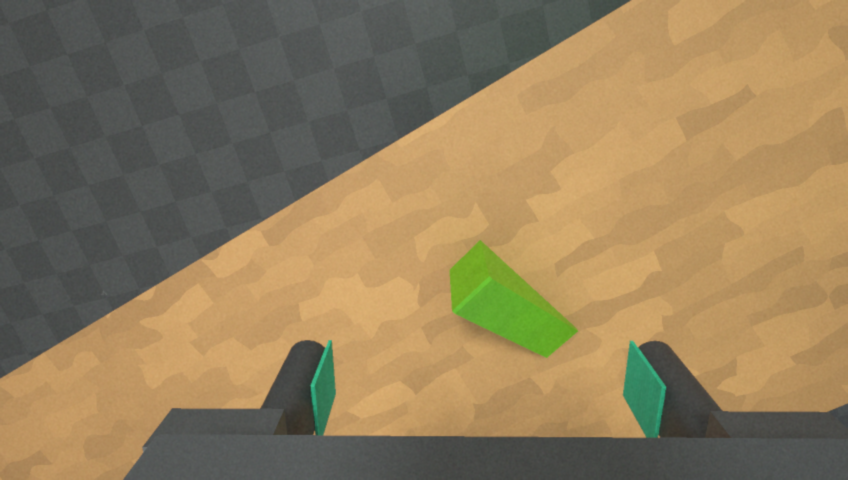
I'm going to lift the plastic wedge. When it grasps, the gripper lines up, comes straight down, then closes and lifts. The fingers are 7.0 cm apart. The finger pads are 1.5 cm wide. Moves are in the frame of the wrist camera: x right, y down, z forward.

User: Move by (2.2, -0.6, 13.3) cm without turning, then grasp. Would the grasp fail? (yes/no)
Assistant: no

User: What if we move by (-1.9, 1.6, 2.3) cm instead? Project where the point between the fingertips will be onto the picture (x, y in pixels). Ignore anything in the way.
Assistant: (403, 404)
